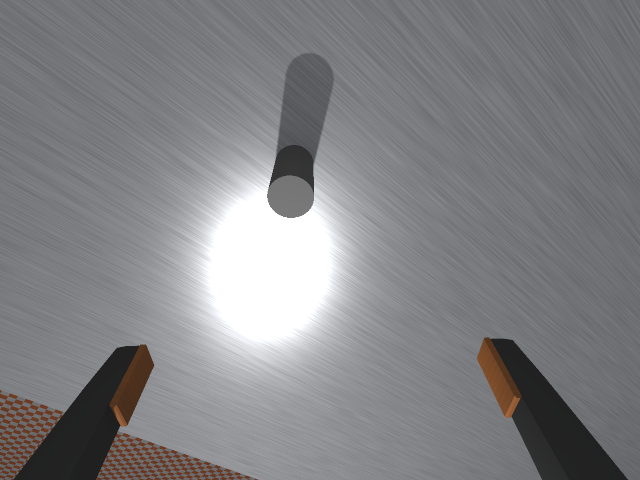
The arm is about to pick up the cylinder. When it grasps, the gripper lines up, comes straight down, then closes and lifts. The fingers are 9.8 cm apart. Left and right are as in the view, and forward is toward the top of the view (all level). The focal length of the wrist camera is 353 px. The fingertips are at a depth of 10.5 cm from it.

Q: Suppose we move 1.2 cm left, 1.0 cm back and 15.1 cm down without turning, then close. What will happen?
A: It's held firmly, and lifts cleanly.
